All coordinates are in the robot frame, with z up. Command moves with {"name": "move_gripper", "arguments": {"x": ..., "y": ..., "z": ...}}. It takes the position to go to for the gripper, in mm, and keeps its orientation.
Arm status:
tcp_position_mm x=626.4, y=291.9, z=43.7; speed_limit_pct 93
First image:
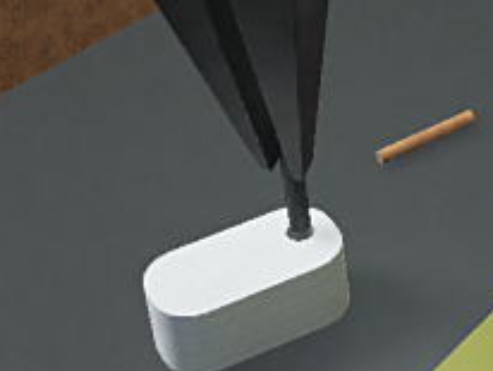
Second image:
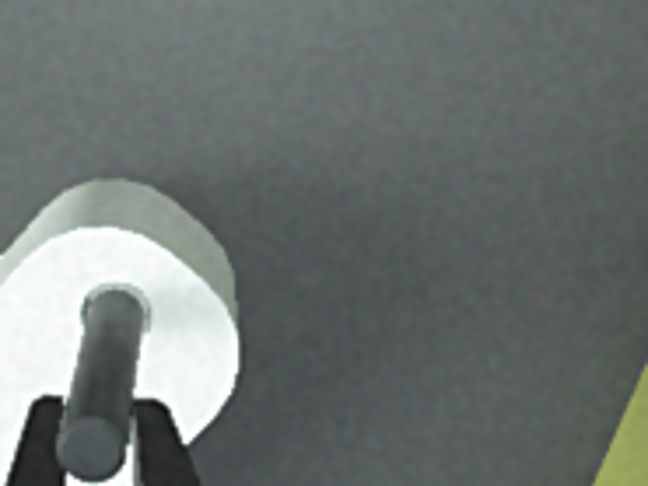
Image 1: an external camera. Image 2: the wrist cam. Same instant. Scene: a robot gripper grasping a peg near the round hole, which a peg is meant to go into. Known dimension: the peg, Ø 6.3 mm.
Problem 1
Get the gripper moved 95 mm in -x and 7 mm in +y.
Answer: {"name": "move_gripper", "arguments": {"x": 531.4, "y": 298.9, "z": 43.7}}
